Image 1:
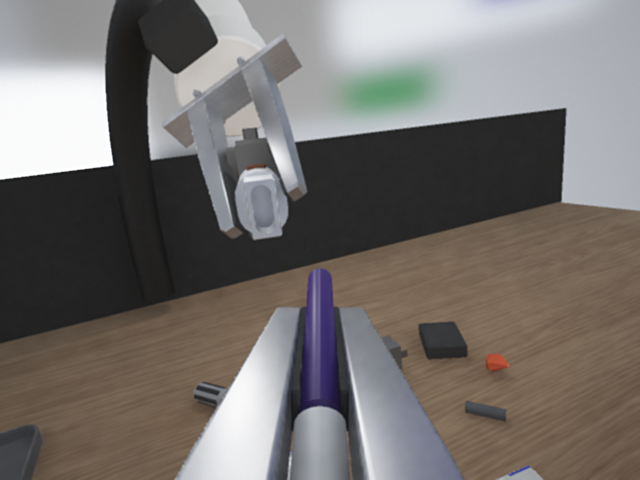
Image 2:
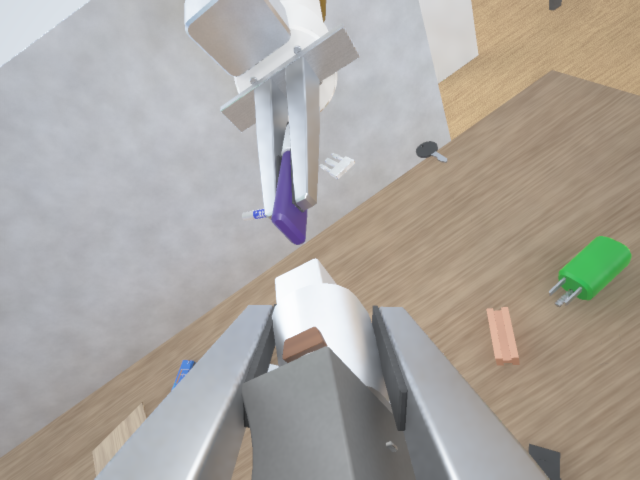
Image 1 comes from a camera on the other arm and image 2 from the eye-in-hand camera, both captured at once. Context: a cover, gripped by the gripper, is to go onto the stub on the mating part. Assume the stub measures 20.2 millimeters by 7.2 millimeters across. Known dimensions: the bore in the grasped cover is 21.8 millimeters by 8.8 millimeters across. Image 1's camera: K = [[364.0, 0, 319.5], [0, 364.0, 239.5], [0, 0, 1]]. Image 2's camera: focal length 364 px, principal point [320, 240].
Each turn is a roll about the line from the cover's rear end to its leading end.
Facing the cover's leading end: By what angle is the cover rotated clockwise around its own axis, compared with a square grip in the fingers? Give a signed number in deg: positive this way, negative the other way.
+27.7
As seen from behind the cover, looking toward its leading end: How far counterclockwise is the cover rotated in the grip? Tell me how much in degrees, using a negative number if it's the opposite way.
+27.7
